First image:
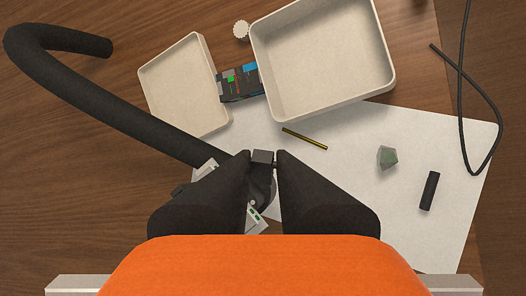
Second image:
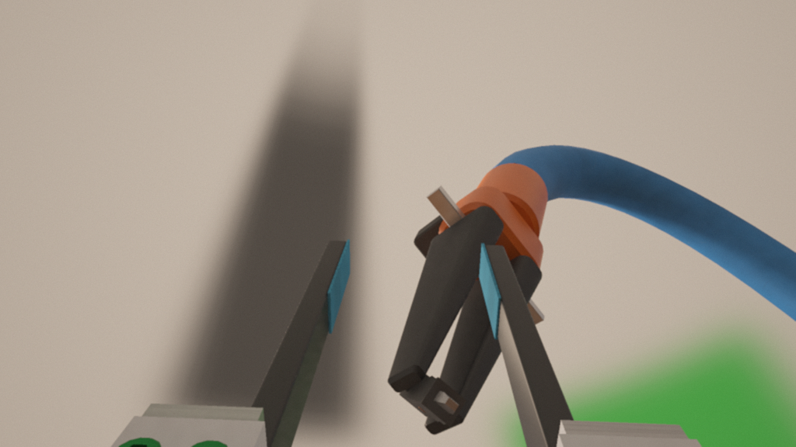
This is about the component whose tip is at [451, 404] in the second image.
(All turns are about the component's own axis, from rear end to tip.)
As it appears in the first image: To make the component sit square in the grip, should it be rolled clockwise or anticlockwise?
anticlockwise
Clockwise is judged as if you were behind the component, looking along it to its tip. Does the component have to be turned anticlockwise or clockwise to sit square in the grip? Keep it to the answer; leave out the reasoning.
anticlockwise
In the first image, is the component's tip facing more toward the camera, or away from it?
away
